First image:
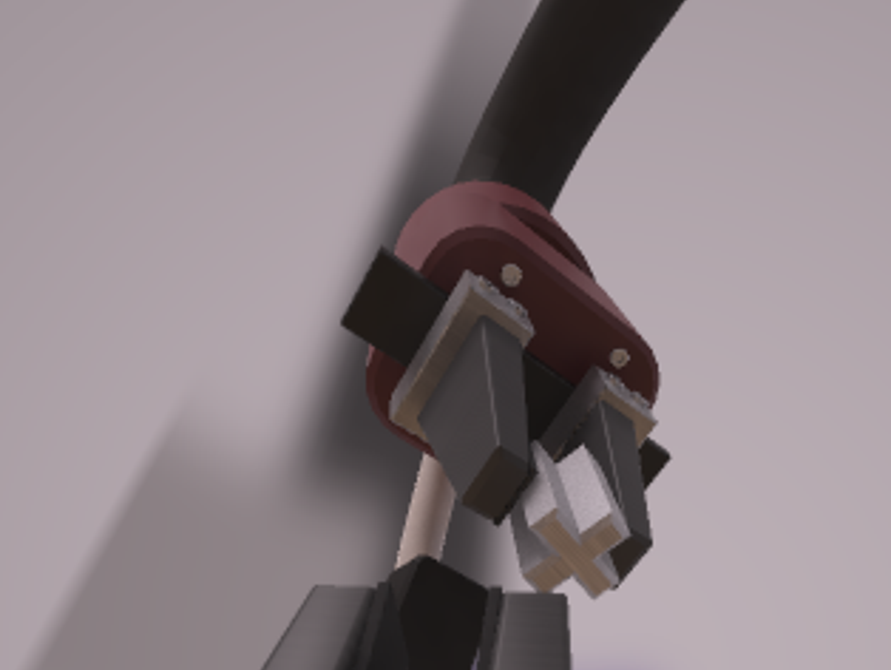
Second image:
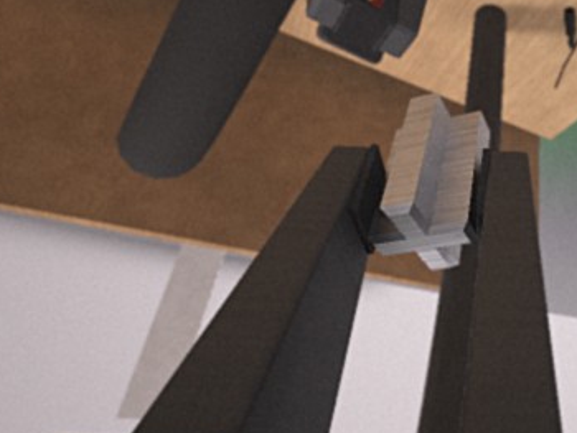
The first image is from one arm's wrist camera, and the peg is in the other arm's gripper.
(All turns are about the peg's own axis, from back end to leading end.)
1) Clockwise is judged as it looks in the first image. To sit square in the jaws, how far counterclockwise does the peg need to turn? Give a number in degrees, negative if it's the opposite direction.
18
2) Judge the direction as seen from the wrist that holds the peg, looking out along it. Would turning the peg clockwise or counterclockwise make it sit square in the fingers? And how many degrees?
18 degrees clockwise
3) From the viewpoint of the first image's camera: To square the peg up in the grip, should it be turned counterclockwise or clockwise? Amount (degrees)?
18 degrees counterclockwise
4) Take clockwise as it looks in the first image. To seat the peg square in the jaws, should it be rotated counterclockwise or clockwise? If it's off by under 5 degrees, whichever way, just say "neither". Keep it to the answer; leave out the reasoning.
counterclockwise
